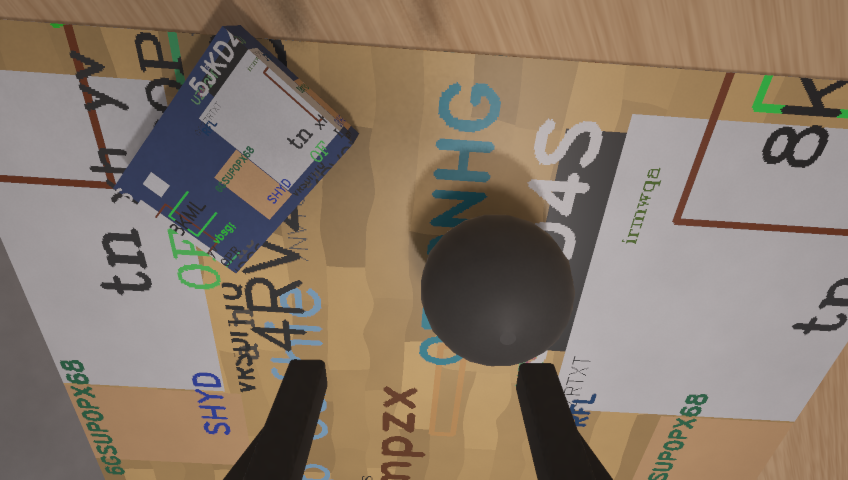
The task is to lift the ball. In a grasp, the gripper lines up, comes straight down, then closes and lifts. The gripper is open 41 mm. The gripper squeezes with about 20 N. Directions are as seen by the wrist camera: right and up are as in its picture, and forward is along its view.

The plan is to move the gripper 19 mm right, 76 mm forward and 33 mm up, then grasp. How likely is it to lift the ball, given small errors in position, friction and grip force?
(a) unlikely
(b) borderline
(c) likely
a
